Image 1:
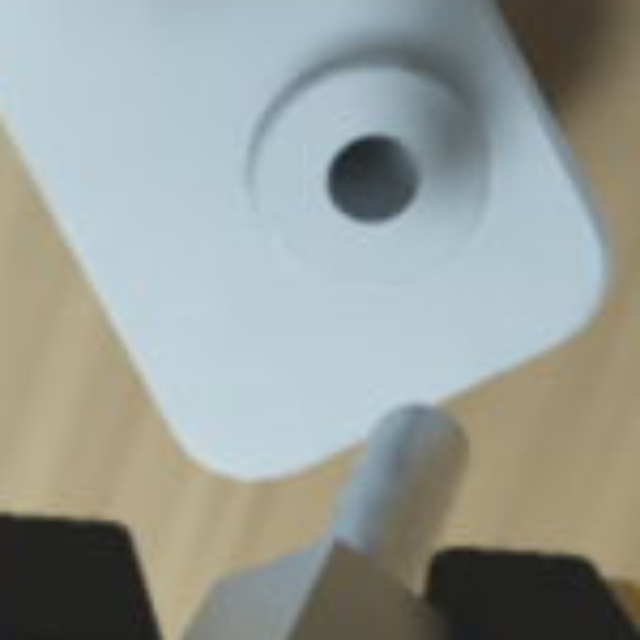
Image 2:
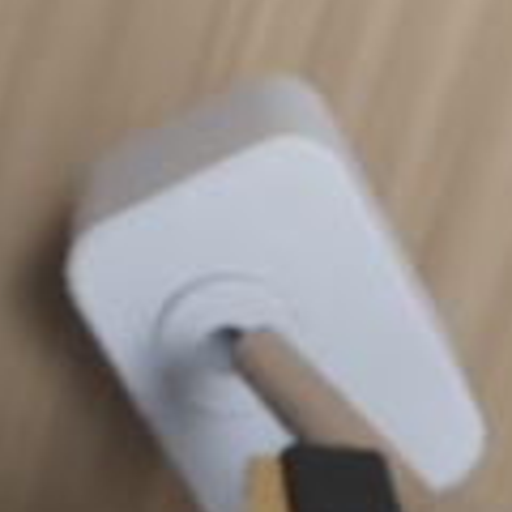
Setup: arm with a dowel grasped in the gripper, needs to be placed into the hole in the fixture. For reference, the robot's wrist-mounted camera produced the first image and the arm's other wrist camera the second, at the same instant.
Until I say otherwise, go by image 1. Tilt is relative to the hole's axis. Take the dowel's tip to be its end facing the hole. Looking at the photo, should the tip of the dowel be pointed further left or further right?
It should be pointed further left.
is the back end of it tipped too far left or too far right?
left
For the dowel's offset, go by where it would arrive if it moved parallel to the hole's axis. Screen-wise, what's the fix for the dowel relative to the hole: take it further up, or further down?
Take it further up on the screen.
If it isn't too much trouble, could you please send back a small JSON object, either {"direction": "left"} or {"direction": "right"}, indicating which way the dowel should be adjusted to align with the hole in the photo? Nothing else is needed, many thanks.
{"direction": "right"}
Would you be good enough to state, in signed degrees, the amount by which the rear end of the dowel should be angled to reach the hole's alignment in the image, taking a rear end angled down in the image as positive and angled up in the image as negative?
+3°
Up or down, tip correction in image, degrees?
Up 3°
